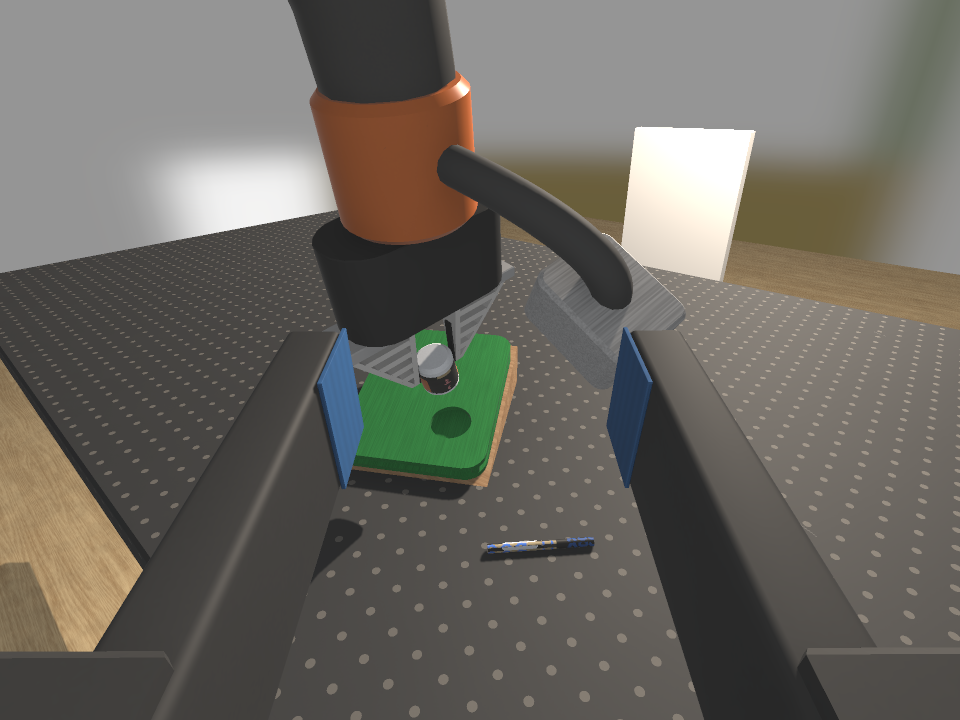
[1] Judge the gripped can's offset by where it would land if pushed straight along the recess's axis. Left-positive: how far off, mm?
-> 1.5 mm
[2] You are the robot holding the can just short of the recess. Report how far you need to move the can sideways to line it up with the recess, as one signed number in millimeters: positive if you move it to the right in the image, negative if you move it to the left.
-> +1.5 mm
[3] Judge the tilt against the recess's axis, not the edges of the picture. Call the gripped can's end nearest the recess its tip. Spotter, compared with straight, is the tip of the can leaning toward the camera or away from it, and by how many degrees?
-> Away from the camera, 9°
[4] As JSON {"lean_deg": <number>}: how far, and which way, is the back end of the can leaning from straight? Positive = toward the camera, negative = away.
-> {"lean_deg": 9}
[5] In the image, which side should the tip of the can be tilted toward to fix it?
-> Left
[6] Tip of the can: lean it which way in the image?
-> Left
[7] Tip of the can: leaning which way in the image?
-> Right
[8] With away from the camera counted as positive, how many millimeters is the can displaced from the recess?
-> 2.7 mm
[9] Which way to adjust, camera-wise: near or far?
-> Near.
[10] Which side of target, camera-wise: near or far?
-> Far.
